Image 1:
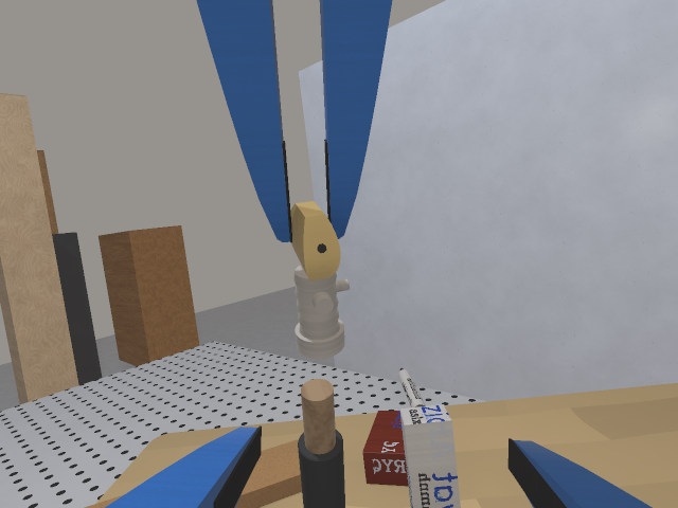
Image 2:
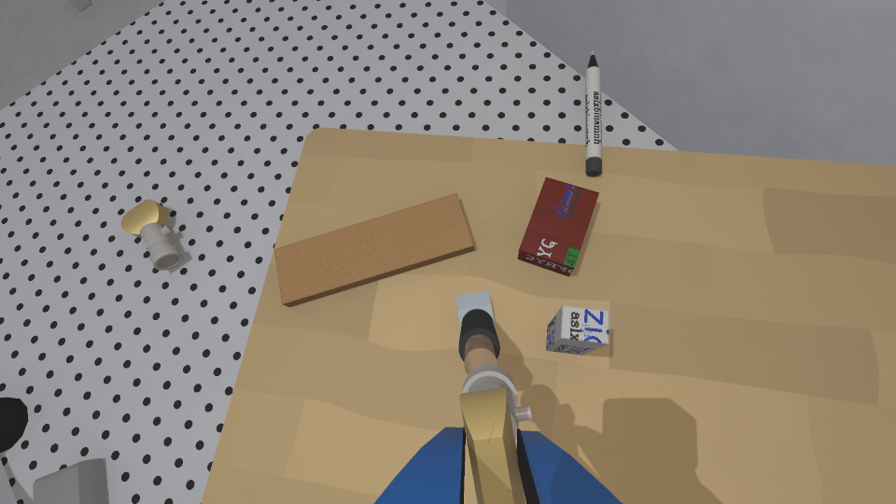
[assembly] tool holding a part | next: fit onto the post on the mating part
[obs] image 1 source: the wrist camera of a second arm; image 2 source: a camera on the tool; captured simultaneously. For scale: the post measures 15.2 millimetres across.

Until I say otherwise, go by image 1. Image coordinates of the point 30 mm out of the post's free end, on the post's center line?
(313, 334)
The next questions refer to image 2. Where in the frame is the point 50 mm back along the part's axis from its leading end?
(492, 452)
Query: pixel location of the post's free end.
(480, 364)
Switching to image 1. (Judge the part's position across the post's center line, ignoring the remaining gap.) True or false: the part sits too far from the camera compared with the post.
False
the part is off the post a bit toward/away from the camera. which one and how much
toward, 3.2 mm
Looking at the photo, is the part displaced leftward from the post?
No
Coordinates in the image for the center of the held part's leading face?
(320, 344)
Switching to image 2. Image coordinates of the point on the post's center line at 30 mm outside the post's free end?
(482, 385)
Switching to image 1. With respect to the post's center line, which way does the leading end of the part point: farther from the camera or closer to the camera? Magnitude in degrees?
Farther, 1°
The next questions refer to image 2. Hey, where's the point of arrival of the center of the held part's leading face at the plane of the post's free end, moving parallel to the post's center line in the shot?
(486, 371)
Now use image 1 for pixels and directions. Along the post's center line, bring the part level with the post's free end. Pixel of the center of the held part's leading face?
(323, 393)
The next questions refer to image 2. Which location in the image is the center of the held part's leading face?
(489, 391)
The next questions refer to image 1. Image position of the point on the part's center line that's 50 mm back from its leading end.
(311, 235)
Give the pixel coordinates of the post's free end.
(317, 389)
